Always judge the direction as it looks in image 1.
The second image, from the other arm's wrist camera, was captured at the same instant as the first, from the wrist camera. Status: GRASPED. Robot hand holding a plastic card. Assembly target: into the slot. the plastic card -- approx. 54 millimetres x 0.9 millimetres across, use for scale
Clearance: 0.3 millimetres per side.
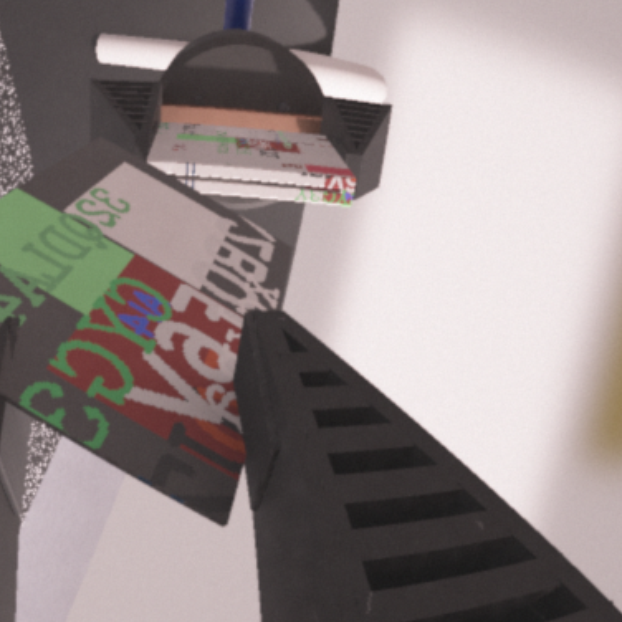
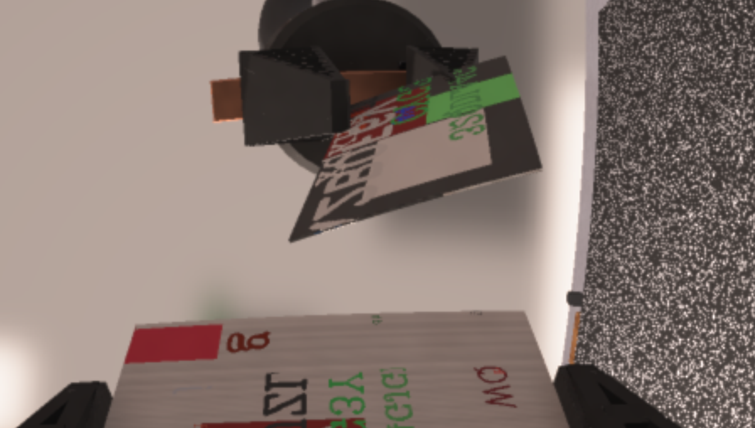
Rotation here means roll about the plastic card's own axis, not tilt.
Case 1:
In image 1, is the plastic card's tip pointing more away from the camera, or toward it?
Away
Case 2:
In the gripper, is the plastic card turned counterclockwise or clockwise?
Clockwise
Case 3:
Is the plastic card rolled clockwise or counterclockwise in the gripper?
Clockwise
